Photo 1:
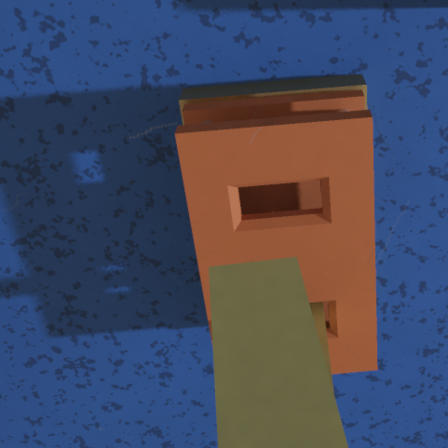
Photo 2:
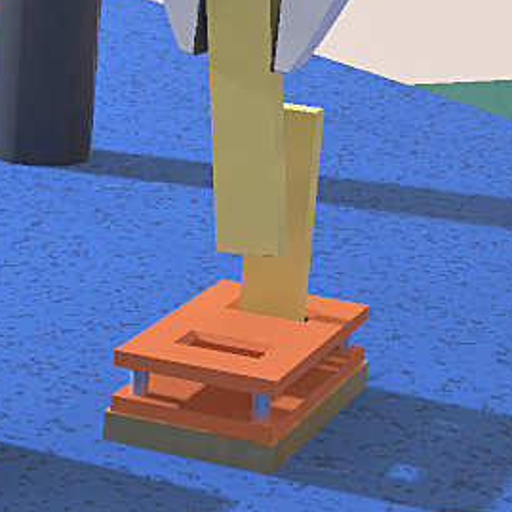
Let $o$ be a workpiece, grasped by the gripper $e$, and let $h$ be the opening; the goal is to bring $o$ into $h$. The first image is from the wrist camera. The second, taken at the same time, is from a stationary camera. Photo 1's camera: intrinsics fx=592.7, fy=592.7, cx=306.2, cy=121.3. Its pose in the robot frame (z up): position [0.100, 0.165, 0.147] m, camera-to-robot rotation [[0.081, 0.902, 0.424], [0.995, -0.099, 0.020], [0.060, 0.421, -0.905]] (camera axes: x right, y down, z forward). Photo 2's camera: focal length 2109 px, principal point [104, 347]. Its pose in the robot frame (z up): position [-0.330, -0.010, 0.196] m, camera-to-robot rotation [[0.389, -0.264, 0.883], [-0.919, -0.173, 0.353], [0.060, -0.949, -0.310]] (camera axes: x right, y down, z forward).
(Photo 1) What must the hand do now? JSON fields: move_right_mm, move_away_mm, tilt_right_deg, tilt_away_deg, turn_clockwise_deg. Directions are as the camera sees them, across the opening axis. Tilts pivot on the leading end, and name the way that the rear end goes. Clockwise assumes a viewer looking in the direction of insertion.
{"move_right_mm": 5.9, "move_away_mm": 0.9, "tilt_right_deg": -7, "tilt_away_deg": 0, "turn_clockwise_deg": -4}
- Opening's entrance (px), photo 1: [280, 204]
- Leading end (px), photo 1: [253, 274]
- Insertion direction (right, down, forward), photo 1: [-0.06, -0.42, 0.91]
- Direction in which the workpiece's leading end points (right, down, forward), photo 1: [-0.18, -0.41, 0.89]
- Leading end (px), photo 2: [251, 251]
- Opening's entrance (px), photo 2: [224, 344]
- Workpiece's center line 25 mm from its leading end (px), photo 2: [248, 157]
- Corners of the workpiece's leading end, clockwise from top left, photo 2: [215, 252], [226, 247], [287, 251], [277, 256]
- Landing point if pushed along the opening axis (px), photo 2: [243, 349]
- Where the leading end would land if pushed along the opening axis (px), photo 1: [256, 201]

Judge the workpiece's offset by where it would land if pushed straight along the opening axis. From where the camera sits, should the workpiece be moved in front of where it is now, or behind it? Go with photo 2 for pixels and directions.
behind

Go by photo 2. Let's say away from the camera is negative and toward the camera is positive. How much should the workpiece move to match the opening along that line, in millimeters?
-3.3 mm

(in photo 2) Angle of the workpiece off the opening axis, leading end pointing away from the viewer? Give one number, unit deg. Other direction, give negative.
-3

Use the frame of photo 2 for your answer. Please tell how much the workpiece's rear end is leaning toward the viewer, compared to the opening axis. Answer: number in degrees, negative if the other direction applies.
-3
